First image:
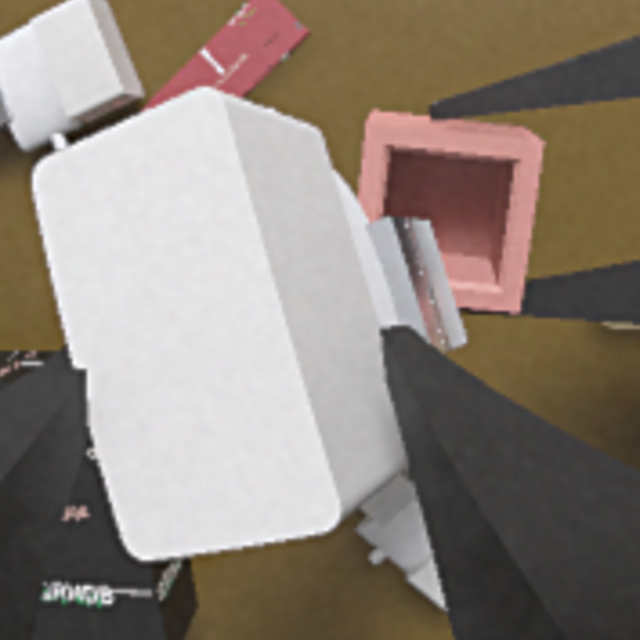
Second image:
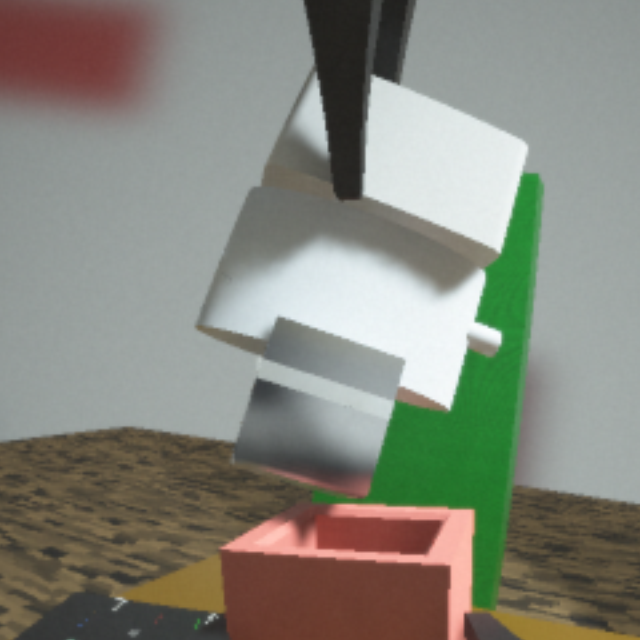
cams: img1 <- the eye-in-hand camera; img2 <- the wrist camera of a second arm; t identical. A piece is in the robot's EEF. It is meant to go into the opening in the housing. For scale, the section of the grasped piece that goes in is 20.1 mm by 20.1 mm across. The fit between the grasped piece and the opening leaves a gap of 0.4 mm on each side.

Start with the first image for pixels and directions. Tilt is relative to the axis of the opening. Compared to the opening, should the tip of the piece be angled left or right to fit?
Left.
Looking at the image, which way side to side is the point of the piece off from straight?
Right
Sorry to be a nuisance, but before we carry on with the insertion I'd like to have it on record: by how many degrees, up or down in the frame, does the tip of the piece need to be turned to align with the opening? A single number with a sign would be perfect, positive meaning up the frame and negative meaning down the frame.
+14°
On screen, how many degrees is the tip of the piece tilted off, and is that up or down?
14°, down
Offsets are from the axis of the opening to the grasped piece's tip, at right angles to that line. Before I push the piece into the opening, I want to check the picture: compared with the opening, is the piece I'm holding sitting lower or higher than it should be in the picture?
lower
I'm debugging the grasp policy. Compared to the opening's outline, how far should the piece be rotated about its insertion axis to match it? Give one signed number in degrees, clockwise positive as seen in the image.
27°
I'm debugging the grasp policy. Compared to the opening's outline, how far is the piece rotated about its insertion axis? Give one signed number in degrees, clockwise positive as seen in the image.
-27°
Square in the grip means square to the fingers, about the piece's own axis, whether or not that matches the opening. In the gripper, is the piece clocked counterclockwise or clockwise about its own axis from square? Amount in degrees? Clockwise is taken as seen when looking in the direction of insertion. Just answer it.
Counterclockwise, 15 degrees
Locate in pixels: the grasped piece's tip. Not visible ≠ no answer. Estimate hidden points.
(392, 299)
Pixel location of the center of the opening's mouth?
(445, 220)
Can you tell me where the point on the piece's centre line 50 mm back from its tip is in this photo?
(253, 322)
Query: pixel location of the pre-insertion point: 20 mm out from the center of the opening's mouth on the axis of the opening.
(450, 250)
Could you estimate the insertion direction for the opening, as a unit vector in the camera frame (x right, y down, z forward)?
[0.09, -0.11, 0.99]
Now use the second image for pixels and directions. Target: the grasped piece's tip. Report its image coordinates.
(291, 481)
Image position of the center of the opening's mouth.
(360, 527)
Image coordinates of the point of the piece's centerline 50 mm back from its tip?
(380, 203)
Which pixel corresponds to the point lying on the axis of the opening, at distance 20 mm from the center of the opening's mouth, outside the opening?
(359, 384)
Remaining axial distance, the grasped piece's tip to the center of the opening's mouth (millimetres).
5 mm
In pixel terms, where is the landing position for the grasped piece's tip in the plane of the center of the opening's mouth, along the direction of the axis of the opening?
(292, 512)
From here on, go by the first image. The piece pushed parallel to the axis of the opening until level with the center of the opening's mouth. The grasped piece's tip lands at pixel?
(393, 291)
